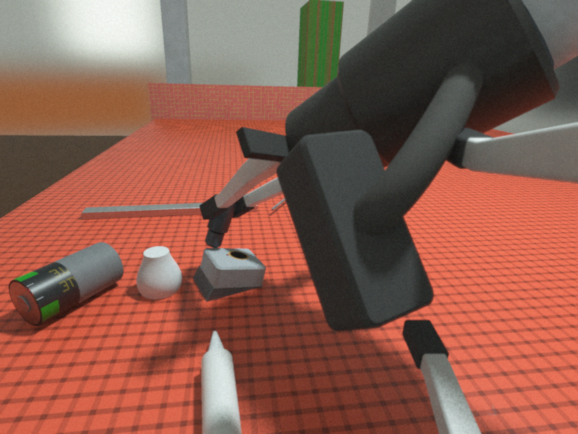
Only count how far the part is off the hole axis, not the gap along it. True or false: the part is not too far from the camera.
False
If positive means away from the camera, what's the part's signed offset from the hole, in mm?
+4.3 mm
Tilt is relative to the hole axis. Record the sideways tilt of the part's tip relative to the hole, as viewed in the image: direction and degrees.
Left, 5°
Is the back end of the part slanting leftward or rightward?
It slants rightward.
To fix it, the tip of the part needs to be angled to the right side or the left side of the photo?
It needs to be angled to the right side.
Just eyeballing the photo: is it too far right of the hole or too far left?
It's too far left.
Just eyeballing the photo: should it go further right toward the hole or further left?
It should go further right.
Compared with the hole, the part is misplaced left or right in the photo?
Left
